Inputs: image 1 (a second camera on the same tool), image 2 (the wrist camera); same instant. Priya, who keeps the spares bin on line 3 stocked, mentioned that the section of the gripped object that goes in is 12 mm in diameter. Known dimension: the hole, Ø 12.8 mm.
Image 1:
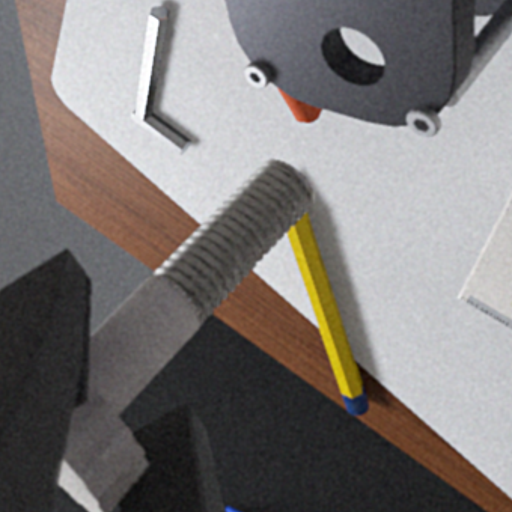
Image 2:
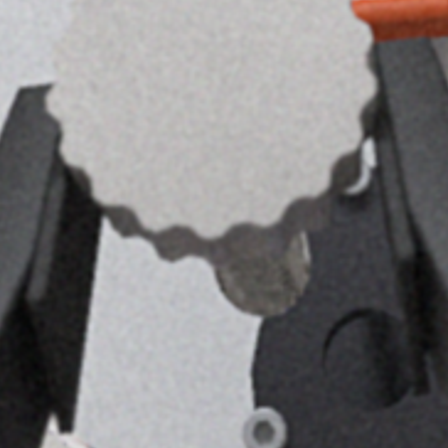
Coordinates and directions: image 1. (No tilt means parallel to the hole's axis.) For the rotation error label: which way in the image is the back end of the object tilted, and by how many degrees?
Left, 2°

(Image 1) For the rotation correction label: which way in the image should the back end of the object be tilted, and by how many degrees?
Right, 2°

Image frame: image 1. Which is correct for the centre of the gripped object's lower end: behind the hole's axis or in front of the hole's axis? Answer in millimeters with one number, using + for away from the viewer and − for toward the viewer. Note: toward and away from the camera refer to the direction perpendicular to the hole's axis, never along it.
12.9

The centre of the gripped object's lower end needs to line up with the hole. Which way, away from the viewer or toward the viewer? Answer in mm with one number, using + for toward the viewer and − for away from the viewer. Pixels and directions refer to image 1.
12.9

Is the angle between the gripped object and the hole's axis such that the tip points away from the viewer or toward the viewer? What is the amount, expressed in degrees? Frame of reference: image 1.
1 degree toward

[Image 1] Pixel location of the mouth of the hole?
(351, 57)

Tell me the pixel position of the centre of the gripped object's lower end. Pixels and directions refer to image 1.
(288, 182)

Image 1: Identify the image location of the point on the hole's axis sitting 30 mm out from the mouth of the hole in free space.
(256, 161)

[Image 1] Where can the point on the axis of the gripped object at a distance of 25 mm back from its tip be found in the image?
(200, 274)

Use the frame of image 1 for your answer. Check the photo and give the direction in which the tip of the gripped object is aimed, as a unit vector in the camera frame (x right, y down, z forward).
[0.69, -0.60, 0.40]

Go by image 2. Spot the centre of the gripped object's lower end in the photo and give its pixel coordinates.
(262, 269)

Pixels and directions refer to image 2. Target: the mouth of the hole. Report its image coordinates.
(369, 358)

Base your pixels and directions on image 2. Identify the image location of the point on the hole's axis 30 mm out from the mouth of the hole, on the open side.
(363, 312)

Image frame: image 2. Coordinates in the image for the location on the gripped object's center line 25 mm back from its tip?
(246, 206)

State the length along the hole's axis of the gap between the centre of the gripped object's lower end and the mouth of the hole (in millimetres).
20.8

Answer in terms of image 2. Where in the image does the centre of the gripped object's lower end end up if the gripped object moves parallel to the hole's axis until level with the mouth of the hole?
(276, 304)

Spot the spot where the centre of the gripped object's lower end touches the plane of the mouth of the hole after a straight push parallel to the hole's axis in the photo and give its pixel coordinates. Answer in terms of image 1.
(349, 113)
